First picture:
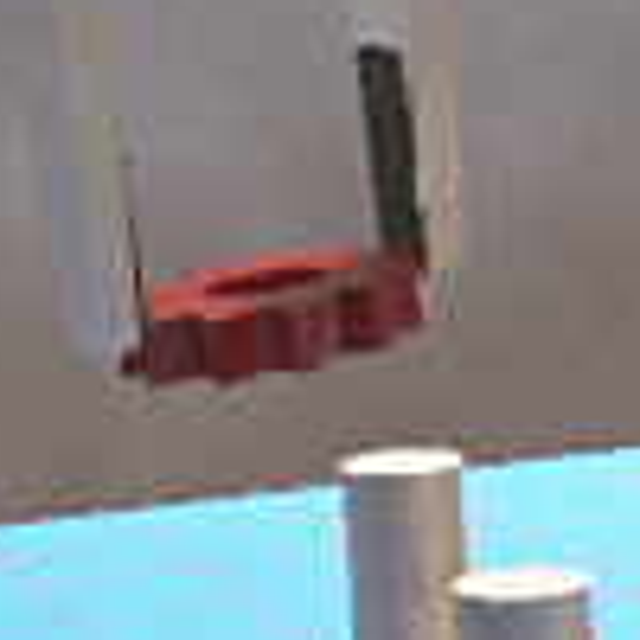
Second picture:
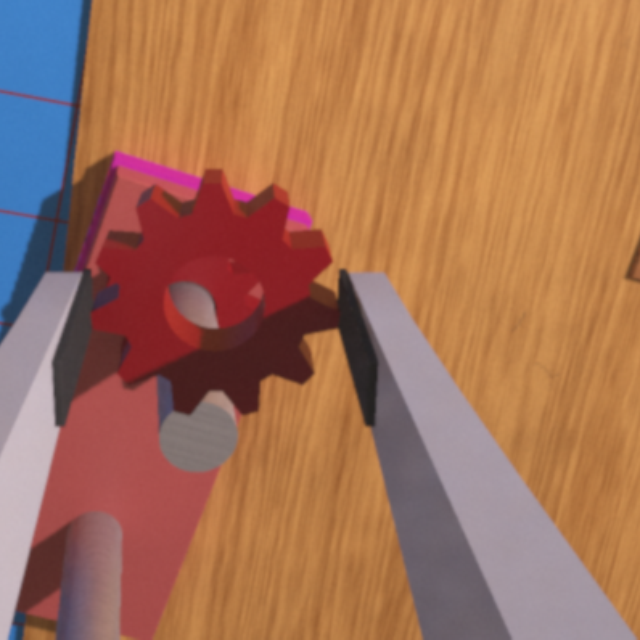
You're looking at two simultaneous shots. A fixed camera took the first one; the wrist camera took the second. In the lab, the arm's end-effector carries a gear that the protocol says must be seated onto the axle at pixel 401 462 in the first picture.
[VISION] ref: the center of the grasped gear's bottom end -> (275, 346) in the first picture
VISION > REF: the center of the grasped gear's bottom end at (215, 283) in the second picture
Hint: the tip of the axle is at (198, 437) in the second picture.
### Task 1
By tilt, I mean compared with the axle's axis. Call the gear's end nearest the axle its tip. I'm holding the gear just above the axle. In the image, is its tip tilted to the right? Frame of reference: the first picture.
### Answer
Yes

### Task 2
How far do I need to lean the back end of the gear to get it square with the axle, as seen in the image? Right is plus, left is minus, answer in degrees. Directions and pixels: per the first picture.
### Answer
6.2°

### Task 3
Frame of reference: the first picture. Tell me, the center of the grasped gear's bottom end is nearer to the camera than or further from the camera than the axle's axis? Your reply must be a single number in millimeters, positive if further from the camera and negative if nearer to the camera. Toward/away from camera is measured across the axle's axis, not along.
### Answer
+27.2

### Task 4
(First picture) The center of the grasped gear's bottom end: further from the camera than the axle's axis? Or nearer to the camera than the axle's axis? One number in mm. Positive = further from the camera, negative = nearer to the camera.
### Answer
+27.2

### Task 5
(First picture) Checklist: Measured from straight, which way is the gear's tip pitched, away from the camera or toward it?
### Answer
The tip is pitched 2.1° away from the camera.

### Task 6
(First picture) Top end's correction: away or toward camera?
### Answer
away
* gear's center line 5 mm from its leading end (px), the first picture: (267, 302)
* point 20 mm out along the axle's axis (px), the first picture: (389, 275)
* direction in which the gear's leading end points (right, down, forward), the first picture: [0.21, 0.96, 0.20]
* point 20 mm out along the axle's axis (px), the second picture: (208, 517)
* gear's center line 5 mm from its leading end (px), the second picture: (214, 297)
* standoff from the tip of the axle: 8.5 mm
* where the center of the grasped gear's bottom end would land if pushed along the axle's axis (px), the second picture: (211, 261)
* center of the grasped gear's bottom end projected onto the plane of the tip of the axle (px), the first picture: (280, 422)

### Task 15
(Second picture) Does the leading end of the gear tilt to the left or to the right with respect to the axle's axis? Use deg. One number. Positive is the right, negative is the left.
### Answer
+6.2

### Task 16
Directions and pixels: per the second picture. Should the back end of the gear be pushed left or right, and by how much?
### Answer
Right, 6.2°
